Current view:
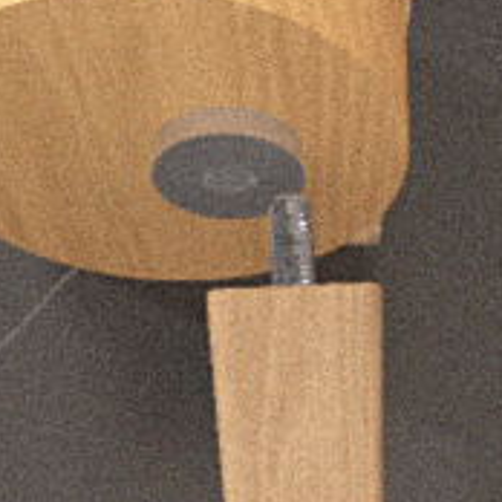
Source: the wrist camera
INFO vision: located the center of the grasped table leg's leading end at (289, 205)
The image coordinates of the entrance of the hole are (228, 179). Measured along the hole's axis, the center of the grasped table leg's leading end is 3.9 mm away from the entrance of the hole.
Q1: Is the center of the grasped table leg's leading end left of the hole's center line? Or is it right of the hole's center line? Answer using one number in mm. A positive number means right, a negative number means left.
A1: 8.2
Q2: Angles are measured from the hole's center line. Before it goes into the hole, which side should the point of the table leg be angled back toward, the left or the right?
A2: It should be angled back toward the right.
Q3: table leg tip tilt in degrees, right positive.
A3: -2
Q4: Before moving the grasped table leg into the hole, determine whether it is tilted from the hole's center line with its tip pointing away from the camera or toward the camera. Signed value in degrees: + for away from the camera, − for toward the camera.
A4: 1
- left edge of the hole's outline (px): (202, 179)
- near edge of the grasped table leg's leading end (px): (290, 193)
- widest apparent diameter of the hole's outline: 52 px
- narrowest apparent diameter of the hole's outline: 29 px
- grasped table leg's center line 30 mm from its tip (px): (299, 419)
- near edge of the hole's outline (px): (228, 164)
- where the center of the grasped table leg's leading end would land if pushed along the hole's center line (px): (289, 178)
